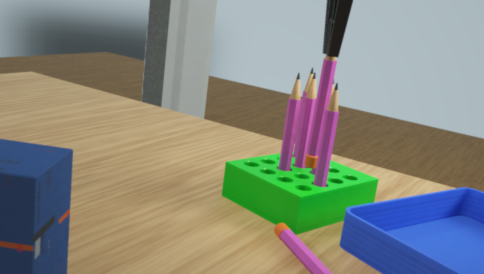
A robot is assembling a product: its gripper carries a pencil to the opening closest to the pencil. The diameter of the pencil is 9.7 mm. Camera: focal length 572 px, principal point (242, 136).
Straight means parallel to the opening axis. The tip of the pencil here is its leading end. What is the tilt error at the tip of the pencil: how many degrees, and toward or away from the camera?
6° away from the camera
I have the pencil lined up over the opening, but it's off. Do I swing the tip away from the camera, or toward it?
Toward the camera.
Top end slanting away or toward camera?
toward
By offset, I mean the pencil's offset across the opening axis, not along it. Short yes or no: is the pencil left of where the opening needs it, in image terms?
No
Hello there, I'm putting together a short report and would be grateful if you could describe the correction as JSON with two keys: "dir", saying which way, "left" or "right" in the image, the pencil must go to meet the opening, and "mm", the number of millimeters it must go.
{"dir": "left", "mm": 5.4}
